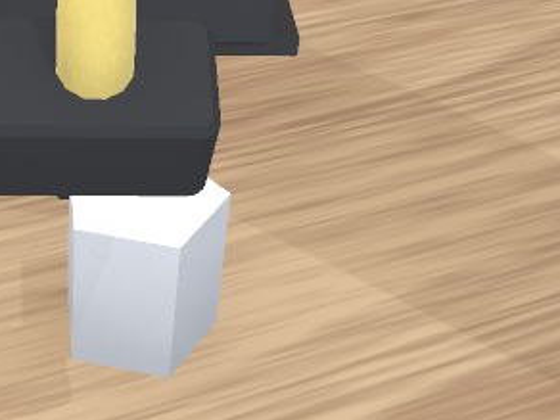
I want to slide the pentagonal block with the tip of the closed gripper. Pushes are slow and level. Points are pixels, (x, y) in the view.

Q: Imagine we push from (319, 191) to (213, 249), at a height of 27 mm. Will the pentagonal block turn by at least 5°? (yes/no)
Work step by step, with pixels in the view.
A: In the view, it goes mostly left.
The center of mass is at (139, 262). Projected to the push's height, it's at (140, 242).
The push's line passes below the center of mass.
Pushing left, below the center of mass, turns it clockwise.
Answer: yes
